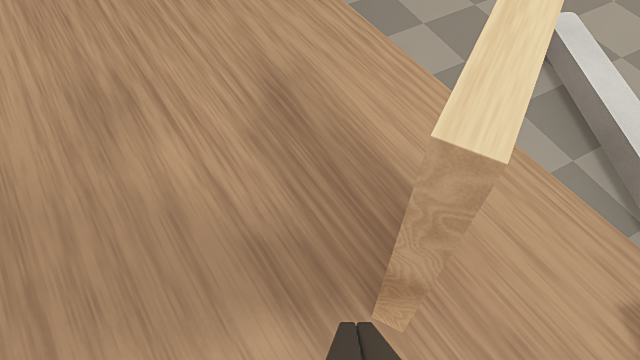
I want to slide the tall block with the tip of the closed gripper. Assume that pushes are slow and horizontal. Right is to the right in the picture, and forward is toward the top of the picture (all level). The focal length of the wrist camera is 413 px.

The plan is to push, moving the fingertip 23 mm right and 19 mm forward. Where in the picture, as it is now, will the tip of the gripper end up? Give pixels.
[416, 281]

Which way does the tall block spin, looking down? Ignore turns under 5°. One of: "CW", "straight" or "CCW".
CCW

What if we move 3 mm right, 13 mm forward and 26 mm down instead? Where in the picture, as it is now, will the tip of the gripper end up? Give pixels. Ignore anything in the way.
[358, 318]

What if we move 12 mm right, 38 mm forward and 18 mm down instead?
[376, 251]

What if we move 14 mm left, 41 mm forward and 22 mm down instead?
[315, 250]
